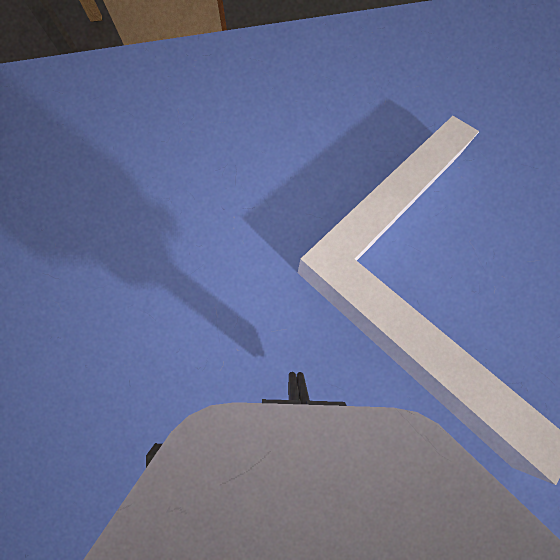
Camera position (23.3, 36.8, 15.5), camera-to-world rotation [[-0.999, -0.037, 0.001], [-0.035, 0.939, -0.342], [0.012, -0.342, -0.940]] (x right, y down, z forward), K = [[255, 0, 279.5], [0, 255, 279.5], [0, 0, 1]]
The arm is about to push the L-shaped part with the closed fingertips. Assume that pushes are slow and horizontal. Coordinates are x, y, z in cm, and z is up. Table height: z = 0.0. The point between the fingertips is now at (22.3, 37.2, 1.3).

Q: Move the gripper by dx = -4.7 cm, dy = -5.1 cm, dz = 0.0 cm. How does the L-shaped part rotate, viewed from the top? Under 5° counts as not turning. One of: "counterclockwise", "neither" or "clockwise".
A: neither

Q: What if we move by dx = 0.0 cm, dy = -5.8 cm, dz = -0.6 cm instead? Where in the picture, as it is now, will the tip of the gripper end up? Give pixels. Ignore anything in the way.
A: (296, 281)

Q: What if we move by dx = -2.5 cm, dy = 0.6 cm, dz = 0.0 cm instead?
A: (344, 396)

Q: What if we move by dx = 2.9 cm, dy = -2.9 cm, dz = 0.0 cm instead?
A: (244, 324)
